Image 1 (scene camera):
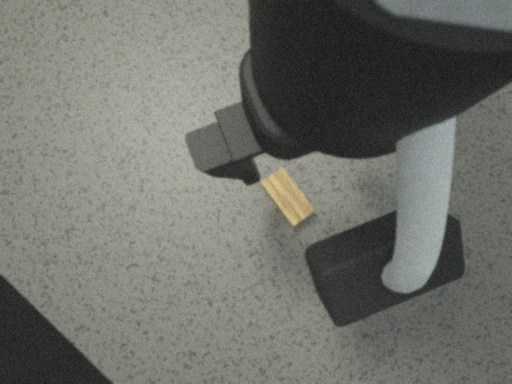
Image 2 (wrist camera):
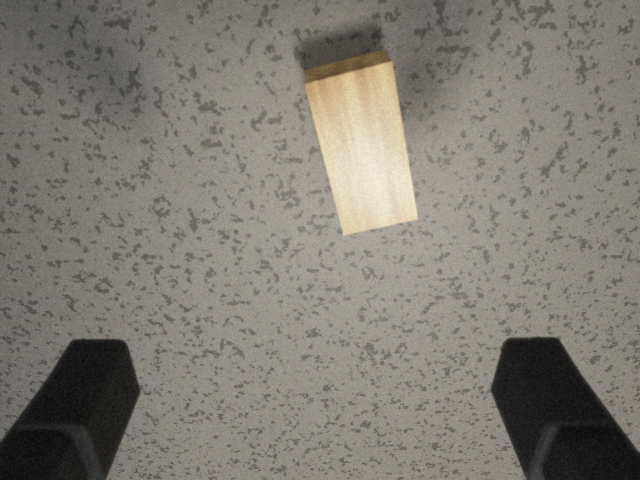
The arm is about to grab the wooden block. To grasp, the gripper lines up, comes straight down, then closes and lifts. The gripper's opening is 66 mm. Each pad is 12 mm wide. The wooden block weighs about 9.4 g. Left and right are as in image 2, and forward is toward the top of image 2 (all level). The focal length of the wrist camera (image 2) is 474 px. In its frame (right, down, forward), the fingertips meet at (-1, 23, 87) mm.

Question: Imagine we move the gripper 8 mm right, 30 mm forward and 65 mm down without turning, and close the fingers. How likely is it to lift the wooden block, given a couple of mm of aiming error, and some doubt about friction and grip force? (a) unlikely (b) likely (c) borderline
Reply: b

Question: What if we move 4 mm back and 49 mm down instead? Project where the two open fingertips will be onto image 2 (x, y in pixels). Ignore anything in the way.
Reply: (195, 244) and (435, 244)

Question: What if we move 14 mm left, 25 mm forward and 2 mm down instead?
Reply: (17, 245) and (432, 244)

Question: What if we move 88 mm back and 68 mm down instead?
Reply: (234, 397) and (398, 396)

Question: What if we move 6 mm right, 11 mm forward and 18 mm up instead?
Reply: (118, 405) and (591, 402)
